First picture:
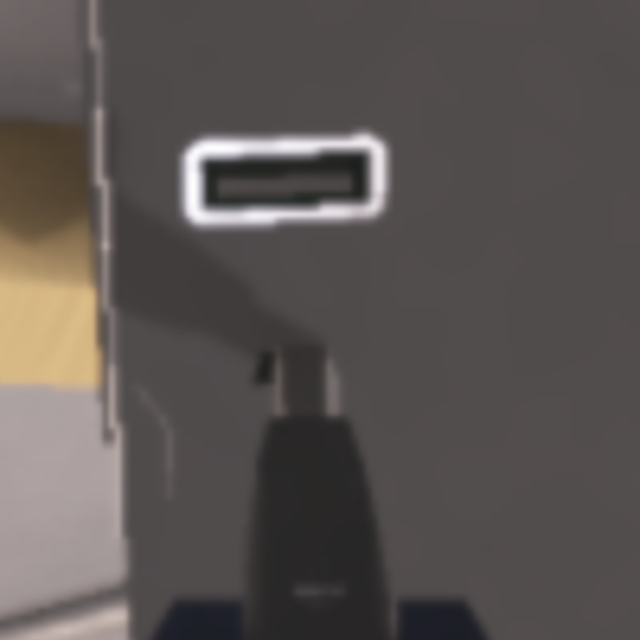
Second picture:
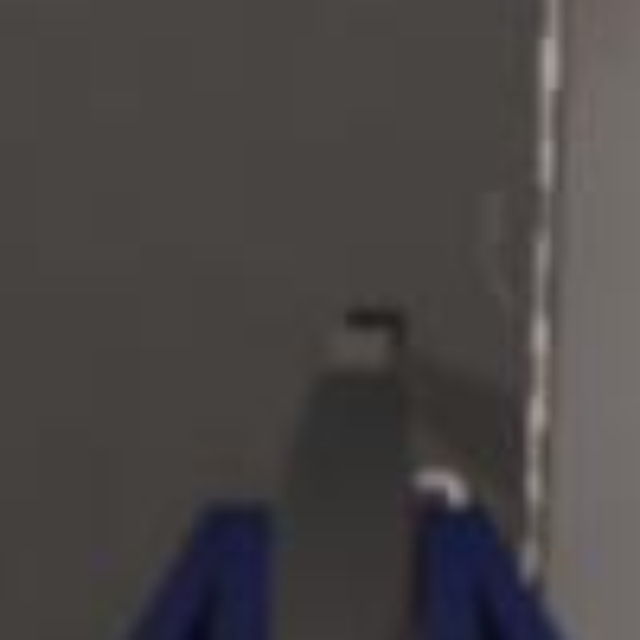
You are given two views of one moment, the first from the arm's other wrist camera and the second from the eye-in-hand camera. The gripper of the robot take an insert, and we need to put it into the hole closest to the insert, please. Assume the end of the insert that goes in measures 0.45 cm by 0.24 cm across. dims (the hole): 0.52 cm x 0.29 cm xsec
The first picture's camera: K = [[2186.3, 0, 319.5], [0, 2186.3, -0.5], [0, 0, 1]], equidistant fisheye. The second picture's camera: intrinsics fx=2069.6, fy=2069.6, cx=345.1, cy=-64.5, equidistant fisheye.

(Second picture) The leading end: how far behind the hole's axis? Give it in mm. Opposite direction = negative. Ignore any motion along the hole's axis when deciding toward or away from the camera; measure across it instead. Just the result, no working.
+1

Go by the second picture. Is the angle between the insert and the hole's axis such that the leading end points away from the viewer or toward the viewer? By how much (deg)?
away, 0.9°

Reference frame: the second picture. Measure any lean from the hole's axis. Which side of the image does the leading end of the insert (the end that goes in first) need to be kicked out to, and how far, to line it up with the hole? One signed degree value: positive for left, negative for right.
-3.5°

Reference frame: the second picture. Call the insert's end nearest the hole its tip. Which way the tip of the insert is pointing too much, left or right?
It points too much to the left.

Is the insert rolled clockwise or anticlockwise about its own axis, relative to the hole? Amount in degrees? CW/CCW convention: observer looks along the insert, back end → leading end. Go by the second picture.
Can't tell exactly from this view: somewhere between 6.0° clockwise and 23.0° anticlockwise. A closer look or another angle would help.

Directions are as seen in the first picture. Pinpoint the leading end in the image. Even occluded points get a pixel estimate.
(303, 357)

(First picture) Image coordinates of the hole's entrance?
(286, 368)

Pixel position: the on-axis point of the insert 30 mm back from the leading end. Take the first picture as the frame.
(317, 629)

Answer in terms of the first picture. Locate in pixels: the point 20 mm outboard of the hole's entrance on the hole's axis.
(311, 539)

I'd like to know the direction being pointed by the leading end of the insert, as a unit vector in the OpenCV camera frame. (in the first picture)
[-0.03, -0.43, 0.90]

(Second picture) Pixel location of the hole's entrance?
(377, 327)

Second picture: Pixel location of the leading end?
(360, 341)

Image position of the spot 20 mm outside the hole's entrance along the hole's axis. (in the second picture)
(354, 435)

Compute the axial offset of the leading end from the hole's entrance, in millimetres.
0 mm

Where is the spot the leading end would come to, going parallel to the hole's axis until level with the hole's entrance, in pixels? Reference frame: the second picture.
(360, 339)

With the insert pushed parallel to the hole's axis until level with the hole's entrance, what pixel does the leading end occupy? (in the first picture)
(303, 355)
